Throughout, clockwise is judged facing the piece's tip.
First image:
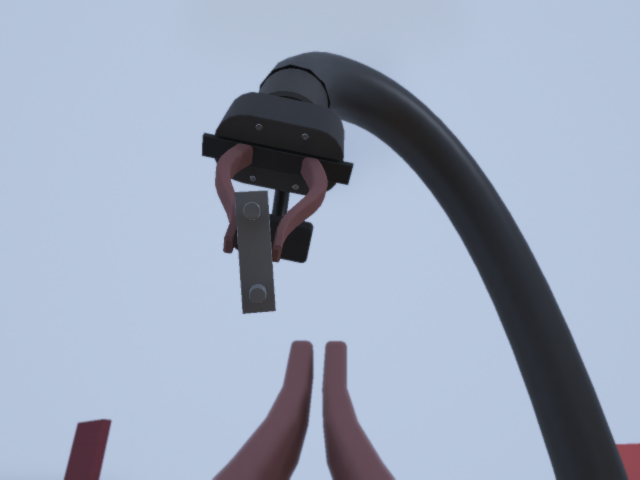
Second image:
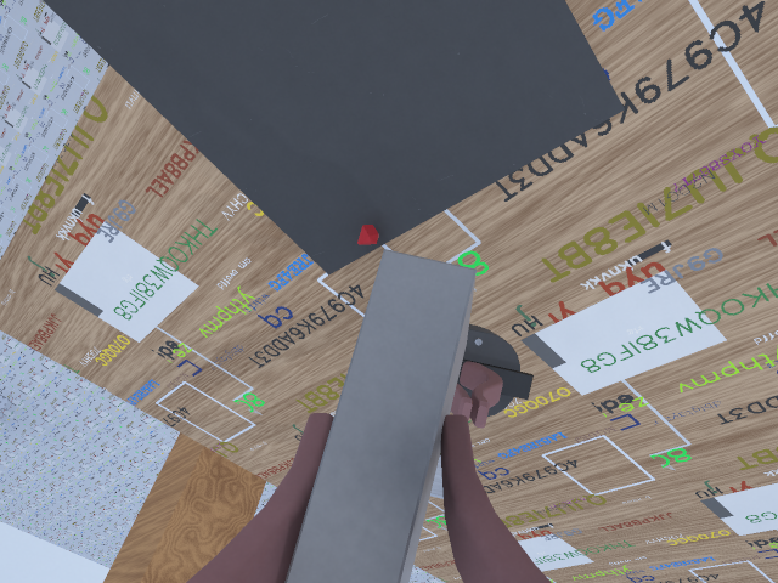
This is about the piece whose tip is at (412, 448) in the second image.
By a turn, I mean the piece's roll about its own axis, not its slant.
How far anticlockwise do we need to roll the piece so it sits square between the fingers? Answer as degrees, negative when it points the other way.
-15

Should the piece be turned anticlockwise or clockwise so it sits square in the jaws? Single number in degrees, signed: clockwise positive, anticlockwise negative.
15
